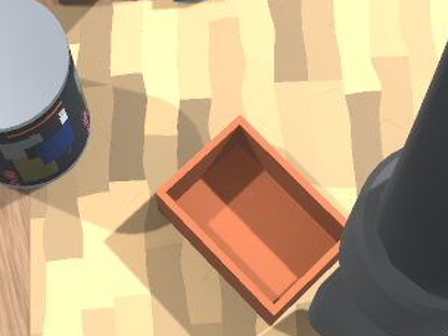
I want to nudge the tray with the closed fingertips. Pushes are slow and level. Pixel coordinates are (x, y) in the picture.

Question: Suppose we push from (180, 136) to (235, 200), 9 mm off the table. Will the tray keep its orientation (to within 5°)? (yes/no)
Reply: yes
